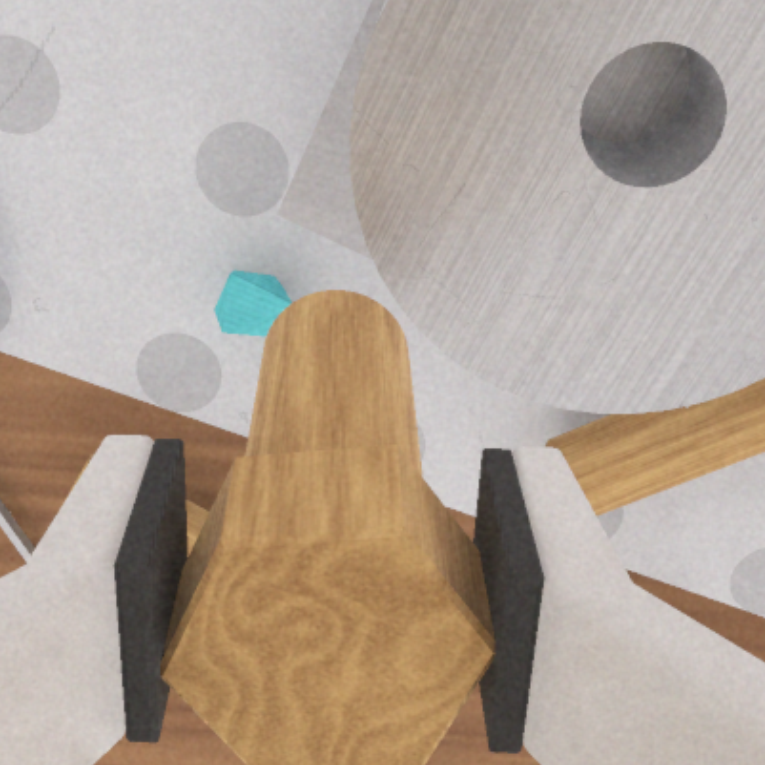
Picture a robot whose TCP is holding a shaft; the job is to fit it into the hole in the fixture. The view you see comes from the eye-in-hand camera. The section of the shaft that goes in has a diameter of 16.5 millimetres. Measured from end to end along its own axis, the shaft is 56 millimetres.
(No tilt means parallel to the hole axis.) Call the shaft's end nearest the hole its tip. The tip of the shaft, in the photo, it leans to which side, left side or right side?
left

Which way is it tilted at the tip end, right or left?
left

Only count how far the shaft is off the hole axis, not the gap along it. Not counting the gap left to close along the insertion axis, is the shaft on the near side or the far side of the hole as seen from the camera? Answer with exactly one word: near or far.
far

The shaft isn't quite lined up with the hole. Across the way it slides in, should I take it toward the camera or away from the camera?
toward

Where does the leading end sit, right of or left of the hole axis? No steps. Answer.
left

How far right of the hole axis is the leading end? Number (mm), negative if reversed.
-39

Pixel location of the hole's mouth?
(652, 116)

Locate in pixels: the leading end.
(336, 355)

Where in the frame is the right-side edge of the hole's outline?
(726, 104)

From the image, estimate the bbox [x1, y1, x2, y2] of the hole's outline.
[580, 41, 726, 187]

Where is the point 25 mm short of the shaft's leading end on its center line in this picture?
(332, 459)

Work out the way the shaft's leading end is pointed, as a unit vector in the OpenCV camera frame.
[0.01, -0.46, 0.89]

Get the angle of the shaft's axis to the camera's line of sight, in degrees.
23.0

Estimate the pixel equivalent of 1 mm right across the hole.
8.8

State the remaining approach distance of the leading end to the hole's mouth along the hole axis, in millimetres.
20 mm

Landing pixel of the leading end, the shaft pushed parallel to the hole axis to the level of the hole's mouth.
(349, 292)

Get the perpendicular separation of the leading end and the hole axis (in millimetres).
42
